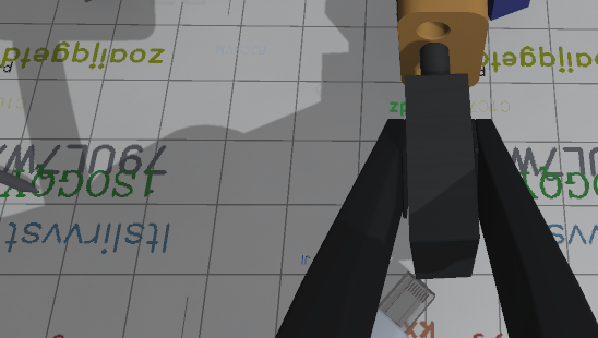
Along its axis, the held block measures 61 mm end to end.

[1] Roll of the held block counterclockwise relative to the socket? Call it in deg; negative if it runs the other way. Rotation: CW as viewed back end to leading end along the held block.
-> 2
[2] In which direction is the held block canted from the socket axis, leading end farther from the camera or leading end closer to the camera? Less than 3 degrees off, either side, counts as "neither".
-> neither
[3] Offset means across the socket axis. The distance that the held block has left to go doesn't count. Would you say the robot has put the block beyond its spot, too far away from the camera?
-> Yes
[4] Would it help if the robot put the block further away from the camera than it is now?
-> No
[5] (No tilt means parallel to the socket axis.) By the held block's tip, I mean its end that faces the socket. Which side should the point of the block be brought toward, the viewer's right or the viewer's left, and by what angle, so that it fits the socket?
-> The viewer's right, 2°
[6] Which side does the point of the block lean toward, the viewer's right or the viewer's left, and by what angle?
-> The viewer's left, 2°
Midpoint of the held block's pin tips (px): (434, 69)
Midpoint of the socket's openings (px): (432, 52)
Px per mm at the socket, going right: 3.2
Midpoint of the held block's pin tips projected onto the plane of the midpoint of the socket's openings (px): (434, 55)
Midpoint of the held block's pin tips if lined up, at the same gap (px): (432, 66)
